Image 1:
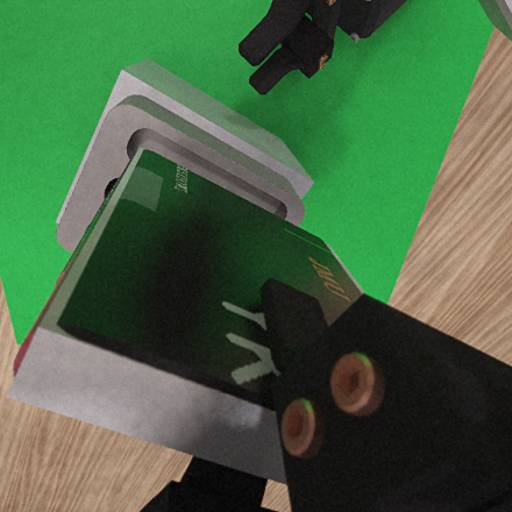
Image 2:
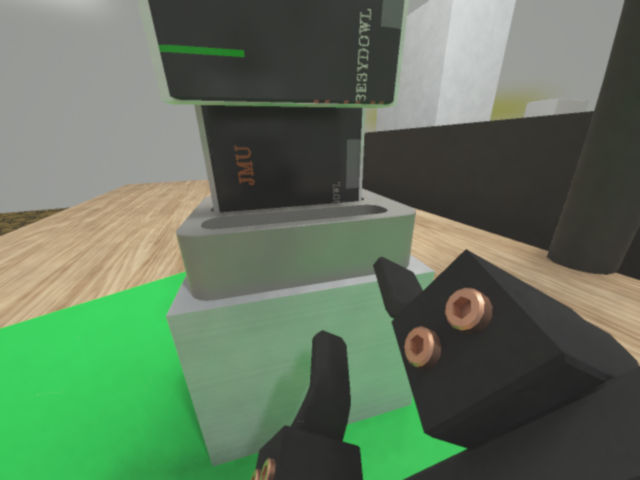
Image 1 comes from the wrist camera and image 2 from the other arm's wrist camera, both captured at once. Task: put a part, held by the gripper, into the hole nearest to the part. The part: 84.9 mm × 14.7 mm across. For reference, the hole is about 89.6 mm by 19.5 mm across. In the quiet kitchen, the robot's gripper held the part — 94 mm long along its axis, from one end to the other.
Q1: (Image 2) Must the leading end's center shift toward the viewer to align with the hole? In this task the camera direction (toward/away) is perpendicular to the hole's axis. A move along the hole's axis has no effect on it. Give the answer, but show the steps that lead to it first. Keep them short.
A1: Image 2: leading end at (291, 105), hole at (301, 215)
Image 1: leading end at (231, 212), hole at (210, 183)
Let g be the gap along the axis, d the offset away from image 2's camera, and s the offset to the right in image 2
s ≈ -1.6 mm
In image 2 it looks 41.8 mm out along the axis: 0.96 g + 0.27 d = 41.8
In image 1 it looks 7.5 mm across the axis (right is positive): -0.69 d - 0.73 s = 7.5
Solving: g = 46.1 mm, d = -9.2 mm
Answer: No
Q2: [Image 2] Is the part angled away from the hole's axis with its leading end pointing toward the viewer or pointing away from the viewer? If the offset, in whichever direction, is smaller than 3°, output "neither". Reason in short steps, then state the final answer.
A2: If it were straight, the part would be seen about 98° from end-on
It's seen about 94° from end-on
Its tail end leans 98 - 94 = 4° toward the viewer, so its leading end points away from the viewer
Answer: Away
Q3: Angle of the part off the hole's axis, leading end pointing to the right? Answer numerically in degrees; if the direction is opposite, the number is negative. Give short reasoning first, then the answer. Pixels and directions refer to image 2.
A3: Leading end at (291, 105)
20 mm back along its center line: (288, 38)
If it were straight, that would be at (288, 40)
The difference has a component of 0.5 px to the right
At about 2.89 px/mm, that's 0.5 / 2.89 = 0.2 mm
Its tail end leans asin(0.2 / 20) = 1° that way, so its leading end points to the left
Answer: -1
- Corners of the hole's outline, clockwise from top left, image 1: (138, 121), (293, 207), (272, 236), (121, 157)
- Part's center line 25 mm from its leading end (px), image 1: (239, 242)
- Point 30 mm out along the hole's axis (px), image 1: (211, 208)
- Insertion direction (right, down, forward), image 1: [0.00, -0.46, 0.89]
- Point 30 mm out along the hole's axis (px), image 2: (297, 149)
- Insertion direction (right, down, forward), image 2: [0.02, 0.93, 0.37]
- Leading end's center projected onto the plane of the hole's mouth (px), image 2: (297, 220)
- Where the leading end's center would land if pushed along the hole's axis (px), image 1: (224, 172)
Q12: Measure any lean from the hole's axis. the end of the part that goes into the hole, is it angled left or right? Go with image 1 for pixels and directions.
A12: left
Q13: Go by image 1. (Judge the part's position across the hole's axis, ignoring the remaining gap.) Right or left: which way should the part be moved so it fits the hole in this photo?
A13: left
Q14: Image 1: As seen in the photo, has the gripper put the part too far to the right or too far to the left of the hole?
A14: It has put it too far to the right.
